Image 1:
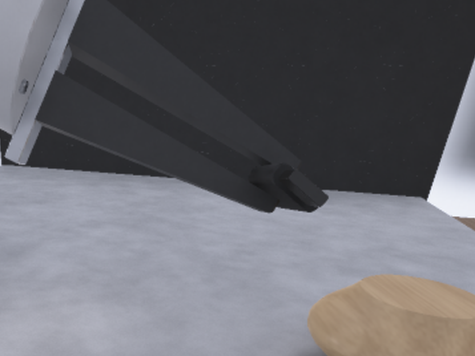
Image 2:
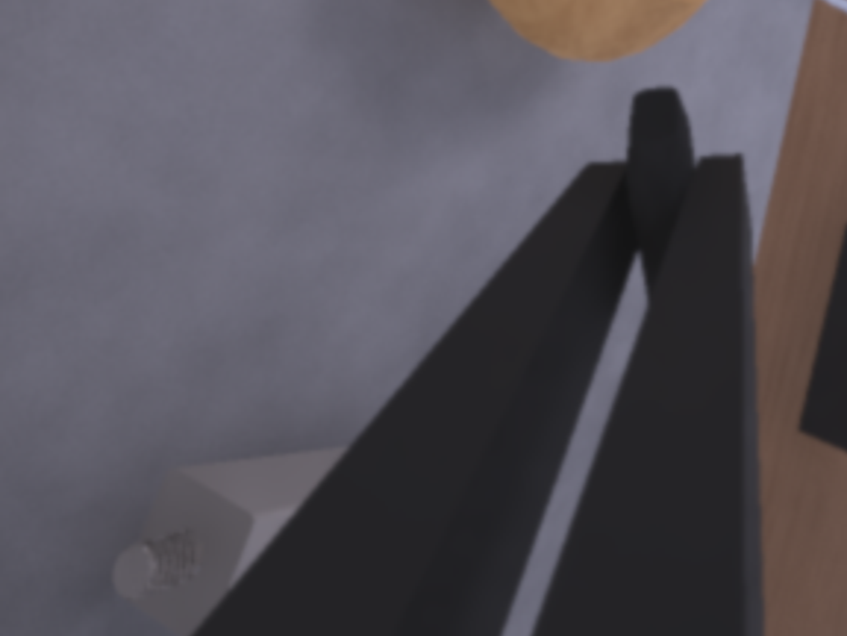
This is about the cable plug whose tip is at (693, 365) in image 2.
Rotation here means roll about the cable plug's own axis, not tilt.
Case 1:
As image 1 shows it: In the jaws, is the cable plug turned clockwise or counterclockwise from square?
clockwise

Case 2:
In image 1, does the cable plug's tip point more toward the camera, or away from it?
toward
